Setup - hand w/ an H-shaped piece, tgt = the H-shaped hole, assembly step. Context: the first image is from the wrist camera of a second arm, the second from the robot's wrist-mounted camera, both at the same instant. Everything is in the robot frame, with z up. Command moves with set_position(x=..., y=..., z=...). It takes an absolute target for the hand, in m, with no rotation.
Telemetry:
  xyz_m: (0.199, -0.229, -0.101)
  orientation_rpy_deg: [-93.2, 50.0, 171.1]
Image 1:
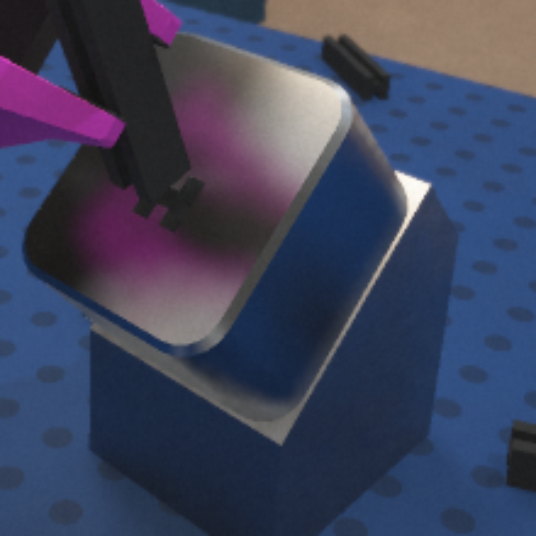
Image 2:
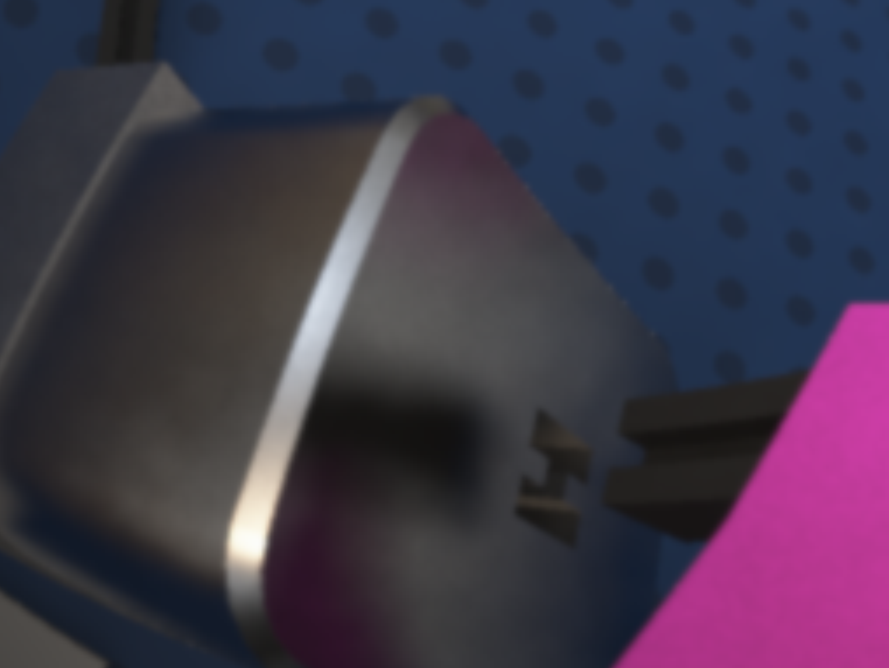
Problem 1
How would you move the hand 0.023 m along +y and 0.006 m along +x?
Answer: set_position(x=0.205, y=-0.206, z=-0.101)
